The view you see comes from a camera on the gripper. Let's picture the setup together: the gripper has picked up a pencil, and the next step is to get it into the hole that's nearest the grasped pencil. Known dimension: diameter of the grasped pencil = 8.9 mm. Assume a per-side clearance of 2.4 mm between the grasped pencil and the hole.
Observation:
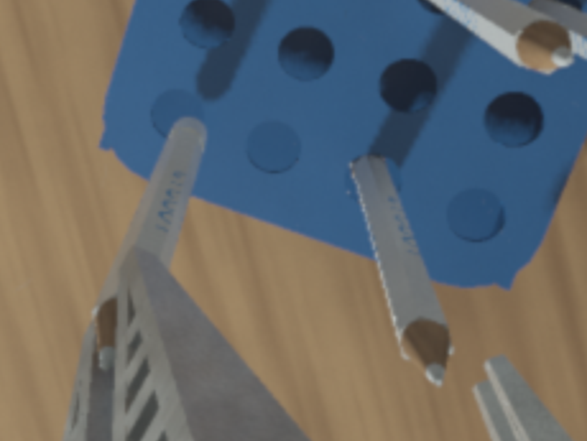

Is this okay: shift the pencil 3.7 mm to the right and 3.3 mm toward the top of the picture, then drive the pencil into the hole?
Not yet. That move goes the wrong way. Move the pencil 3.7 mm to the left and 3.3 mm toward the top of the picture. Then guide it straight in.
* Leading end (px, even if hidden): [189, 133]
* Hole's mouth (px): [177, 114]
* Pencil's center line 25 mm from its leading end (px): [180, 158]
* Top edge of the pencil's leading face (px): [189, 120]
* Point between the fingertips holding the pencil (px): [119, 295]

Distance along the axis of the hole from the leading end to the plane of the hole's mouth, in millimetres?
Hard to tell when looking along the axis: roughly 0 to 12 mm. A look from the side would help.
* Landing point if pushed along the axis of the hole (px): [191, 128]
